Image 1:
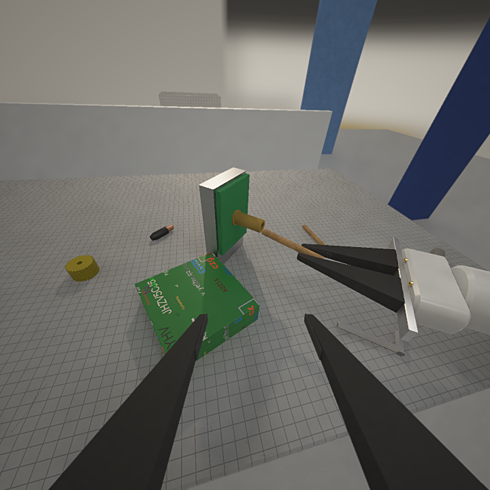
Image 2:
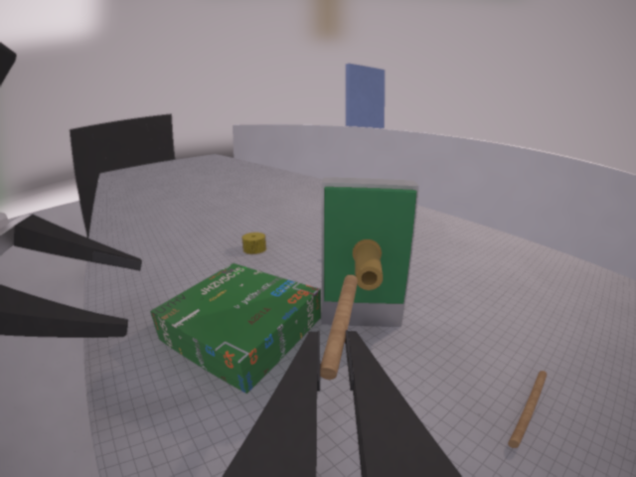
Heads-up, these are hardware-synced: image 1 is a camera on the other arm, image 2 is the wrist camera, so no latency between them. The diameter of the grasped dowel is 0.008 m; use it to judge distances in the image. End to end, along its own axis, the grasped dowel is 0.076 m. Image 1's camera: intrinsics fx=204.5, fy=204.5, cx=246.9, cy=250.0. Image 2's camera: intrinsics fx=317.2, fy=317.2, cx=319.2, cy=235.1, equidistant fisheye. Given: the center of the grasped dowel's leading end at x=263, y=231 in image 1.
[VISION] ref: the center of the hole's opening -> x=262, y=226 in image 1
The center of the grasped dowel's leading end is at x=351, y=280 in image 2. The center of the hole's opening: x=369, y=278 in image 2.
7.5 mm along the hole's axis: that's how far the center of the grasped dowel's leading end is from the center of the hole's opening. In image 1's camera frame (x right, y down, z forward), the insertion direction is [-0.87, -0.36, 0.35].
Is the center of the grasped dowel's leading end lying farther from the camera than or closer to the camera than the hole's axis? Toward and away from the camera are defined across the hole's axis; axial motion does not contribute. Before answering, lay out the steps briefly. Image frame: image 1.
Image 1: tip at x=263, y=231, hole at x=262, y=226
Image 2: tip at x=351, y=280, hole at x=369, y=278
Let g be the gap along the axis, d the offset away from image 1's camera, and s the offset downward in image 1
s ≈ 5.1 mm
In image 1 it looks 3.5 mm out along the axis: 0.94 g + 0.33 d = 3.5
In image 2 it looks -11.2 mm across the axis (right is positive): 0.71 d - 0.7 s = -11.2
Solving: g = 7.5 mm, d = -10.7 mm
Final answer: Closer
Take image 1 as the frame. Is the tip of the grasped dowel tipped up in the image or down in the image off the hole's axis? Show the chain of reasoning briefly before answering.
Tip at x=263, y=231
50 mm back along its center line: x=300, y=249
If it were straight, that would be at x=302, y=245
The difference has a component of 4.4 px down in the image
At about 0.88 px/mm, that's 4.4 / 0.88 = 5.0 mm
Its rear end leans asin(5.0 / 50) = 6° that way, so its tip points up in the image
Final answer: Up
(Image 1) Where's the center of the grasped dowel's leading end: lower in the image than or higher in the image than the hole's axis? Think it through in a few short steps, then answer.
Tip at x=263, y=231, hole at x=262, y=226
Gap along the axis ≈ 7.5 mm
Pushed straight in, it lands at x=258, y=229
Its miss has a component of 4.0 px down in the image
Scale that way ≈ 0.79 px/mm
Offset = 4.0 / 0.79 = 5.1 mm
Final answer: Lower
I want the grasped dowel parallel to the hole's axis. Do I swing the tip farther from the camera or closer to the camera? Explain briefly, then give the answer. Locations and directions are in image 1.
If it were straight, the grasped dowel would be seen about 72° from end-on
It's seen about 68° from end-on
Its rear end leans 72 - 68 = 4° closer to the camera, so its tip points farther from the camera
Final answer: Closer
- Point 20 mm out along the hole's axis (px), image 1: x=276, y=231
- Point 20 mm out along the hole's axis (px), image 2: x=370, y=295
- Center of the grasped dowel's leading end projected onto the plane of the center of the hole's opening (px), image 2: x=351, y=274
